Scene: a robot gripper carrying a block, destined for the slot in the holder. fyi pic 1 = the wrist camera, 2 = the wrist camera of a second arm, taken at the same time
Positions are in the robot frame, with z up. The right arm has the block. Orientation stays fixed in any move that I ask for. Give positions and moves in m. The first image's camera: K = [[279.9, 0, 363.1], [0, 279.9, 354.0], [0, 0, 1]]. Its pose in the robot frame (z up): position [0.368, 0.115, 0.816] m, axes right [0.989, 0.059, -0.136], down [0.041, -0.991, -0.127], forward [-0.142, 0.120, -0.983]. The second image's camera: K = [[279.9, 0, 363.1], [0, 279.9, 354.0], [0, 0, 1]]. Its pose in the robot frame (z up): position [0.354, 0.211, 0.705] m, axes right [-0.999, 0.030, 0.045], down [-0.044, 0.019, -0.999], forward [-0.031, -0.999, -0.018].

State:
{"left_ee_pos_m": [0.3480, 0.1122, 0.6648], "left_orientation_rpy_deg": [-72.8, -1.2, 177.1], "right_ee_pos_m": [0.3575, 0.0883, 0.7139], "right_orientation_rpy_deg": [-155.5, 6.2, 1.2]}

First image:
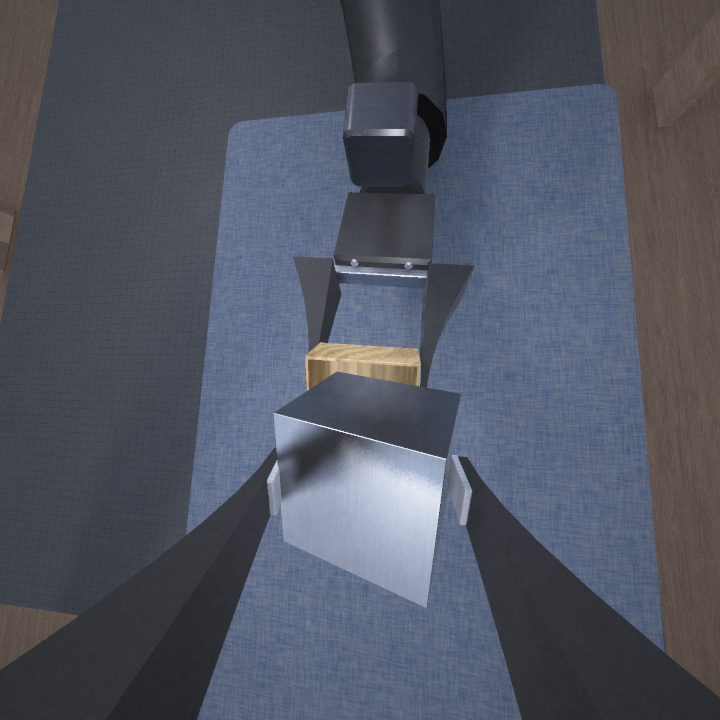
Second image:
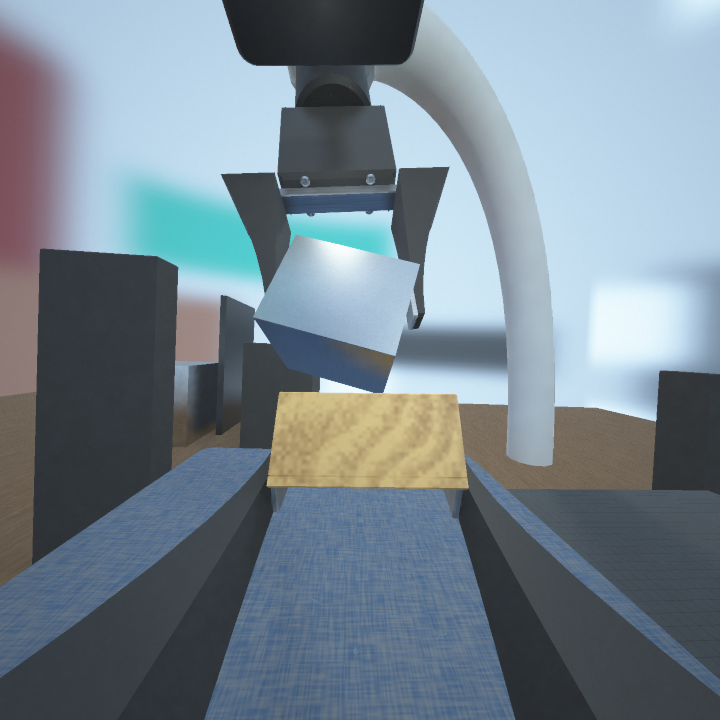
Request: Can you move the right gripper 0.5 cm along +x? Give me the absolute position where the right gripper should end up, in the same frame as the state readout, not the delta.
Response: [0.3625, 0.0883, 0.7139]

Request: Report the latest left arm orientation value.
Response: [-72.8, -1.2, 177.1]
